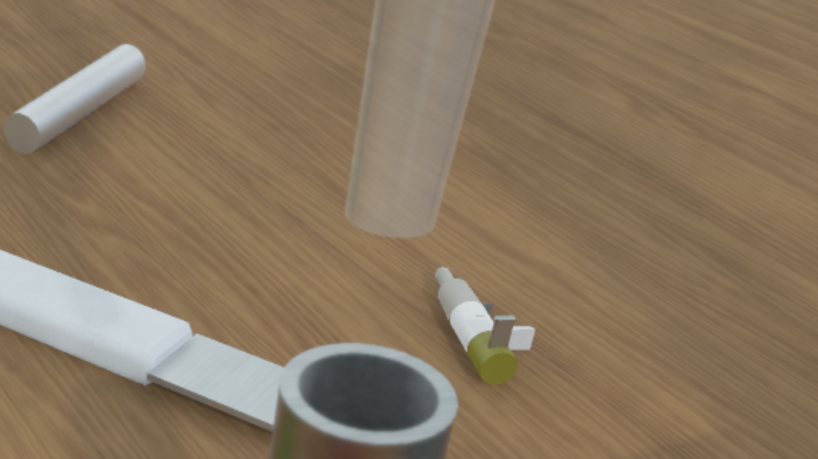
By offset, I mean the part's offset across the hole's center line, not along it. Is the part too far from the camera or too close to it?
Too far from the camera, by 5.6 mm.
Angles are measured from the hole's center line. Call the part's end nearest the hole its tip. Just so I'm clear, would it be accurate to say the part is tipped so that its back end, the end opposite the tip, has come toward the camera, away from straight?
No
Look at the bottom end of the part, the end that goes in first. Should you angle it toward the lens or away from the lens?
away
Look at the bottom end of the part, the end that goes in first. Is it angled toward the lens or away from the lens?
toward
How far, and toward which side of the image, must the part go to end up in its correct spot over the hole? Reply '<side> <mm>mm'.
right 1.5mm
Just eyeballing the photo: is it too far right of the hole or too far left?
It's too far left.
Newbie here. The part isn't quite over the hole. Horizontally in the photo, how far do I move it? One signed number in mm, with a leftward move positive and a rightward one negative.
-1.5 mm
